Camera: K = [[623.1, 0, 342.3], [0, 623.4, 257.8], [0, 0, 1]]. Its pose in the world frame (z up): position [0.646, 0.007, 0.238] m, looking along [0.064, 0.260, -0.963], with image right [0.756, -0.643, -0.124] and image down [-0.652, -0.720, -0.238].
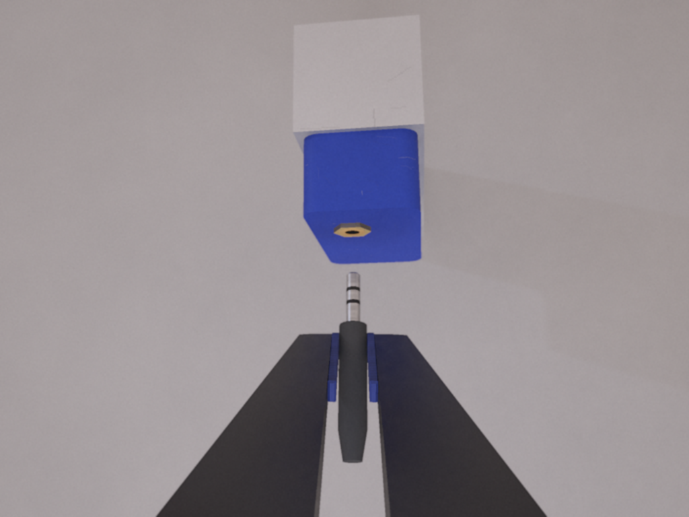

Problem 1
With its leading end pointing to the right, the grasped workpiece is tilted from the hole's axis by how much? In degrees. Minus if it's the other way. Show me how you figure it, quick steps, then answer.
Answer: Leading end at (353, 273)
30 mm back along its center line: (352, 390)
If it were straight, that would be at (355, 394)
The difference has a component of 2.1 px to the left
At about 4.19 px/mm, that's 2.1 / 4.19 = 0.5 mm
Its tail end leans asin(0.5 / 30) = 1° that way, so its leading end points to the right
Answer: 1
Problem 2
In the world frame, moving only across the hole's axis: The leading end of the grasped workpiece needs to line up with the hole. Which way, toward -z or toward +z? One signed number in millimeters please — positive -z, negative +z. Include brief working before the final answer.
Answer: Move to the right ≈ -0.1 mm, along [0.76, -0.64, -0.10]
Move further from the camera ≈ 0.1 mm, along [-0.08, 0.07, -0.99]
z: -0.1 × -0.1 + 0.1 × -0.99 = -0.1 mm
Answer: 0.1
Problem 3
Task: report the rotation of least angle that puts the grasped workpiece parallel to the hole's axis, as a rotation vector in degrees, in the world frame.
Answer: [10, -8, 0]
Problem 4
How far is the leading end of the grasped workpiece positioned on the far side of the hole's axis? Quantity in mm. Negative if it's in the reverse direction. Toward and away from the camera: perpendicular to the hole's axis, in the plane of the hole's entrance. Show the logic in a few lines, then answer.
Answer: Leading end at (353, 273), hole at (352, 232)
Gap along the axis ≈ 11.1 mm
Pushed straight in, it lands at (352, 232)
Its miss has a component of 0.1 px nearer to the camera
Scale that way ≈ 1.08 px/mm
Offset = 0.1 / 1.08 = 0.1 mm
Answer: -0.1
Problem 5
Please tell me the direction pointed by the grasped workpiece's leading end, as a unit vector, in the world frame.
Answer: [0.62, 0.75, -0.22]
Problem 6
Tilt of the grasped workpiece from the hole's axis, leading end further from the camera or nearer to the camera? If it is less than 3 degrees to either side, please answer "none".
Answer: Further
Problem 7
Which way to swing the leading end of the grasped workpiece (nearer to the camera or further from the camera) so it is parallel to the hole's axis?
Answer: Nearer
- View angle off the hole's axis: 74 degrees
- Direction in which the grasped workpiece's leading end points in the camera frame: [0.01, -0.89, 0.45]
